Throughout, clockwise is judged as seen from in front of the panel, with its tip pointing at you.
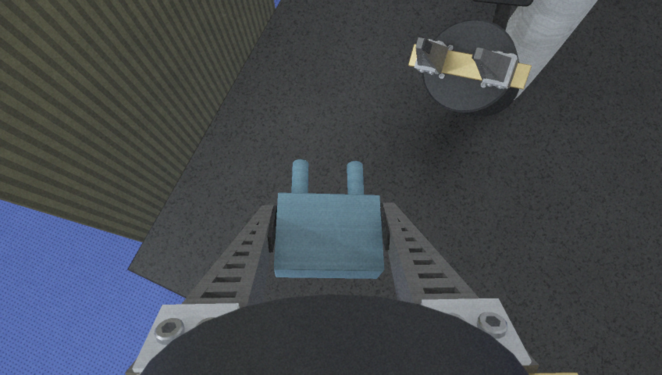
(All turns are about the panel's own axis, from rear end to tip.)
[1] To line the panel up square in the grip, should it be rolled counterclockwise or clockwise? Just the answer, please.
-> Clockwise
